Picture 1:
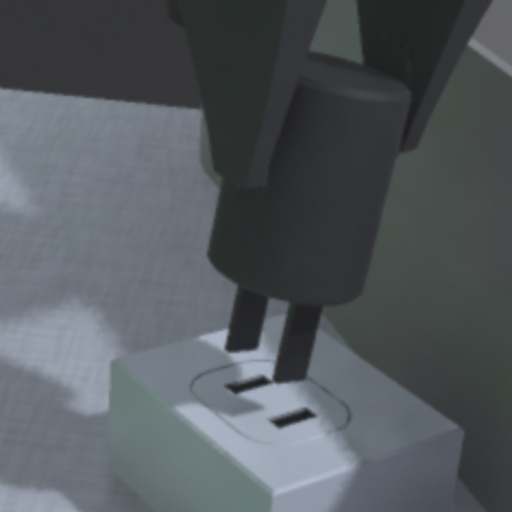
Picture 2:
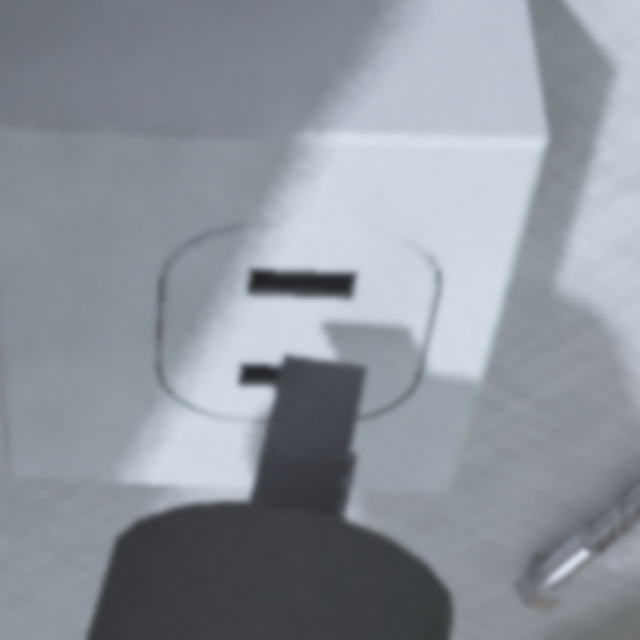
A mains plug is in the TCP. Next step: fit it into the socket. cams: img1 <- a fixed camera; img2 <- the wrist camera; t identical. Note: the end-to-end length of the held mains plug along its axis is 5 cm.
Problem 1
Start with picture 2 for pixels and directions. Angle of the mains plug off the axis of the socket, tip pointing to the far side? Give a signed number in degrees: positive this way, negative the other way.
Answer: -1

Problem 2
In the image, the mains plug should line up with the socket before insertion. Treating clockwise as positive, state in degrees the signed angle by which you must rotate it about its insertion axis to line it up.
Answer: +3°

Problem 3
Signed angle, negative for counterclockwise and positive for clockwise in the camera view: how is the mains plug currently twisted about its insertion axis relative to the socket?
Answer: -3°

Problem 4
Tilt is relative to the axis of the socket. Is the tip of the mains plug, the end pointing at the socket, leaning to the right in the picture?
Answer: Yes

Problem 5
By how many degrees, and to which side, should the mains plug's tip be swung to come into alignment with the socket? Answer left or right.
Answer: 11 degrees, left

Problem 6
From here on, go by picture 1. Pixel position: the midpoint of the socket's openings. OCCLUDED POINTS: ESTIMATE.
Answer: x=270, y=400

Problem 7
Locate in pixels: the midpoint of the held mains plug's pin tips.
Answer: x=264, y=366

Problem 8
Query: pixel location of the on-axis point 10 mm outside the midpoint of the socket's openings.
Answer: x=275, y=349

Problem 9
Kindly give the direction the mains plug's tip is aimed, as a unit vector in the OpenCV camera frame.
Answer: [-0.22, 0.88, 0.43]

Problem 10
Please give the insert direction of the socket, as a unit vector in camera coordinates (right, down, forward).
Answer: [-0.10, 0.82, 0.56]

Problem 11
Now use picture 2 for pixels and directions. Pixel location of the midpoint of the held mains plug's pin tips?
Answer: x=322, y=407

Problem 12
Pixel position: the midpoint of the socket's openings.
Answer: x=295, y=332

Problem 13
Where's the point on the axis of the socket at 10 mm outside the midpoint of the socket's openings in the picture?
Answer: x=295, y=435

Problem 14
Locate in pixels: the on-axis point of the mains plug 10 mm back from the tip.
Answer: x=298, y=516

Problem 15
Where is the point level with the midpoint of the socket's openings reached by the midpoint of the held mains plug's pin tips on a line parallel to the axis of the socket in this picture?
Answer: x=321, y=332

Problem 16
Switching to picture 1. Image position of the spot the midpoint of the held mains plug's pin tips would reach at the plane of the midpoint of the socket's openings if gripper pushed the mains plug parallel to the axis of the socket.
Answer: x=260, y=403

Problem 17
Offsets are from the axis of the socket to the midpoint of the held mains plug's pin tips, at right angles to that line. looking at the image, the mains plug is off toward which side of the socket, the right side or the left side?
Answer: the left side
